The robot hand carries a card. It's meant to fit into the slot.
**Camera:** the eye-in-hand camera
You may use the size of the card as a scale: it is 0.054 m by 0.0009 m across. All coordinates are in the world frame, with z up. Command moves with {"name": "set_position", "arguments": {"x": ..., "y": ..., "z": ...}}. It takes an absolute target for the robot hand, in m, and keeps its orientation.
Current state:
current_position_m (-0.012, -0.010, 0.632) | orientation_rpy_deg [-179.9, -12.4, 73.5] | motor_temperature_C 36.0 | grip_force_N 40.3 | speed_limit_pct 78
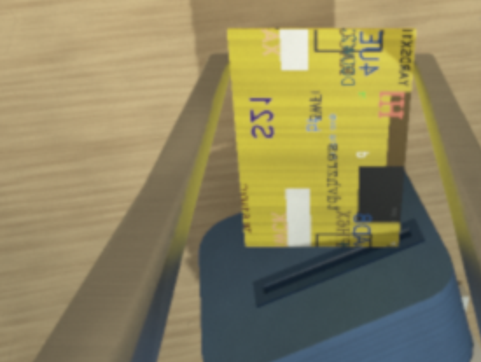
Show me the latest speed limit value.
78%
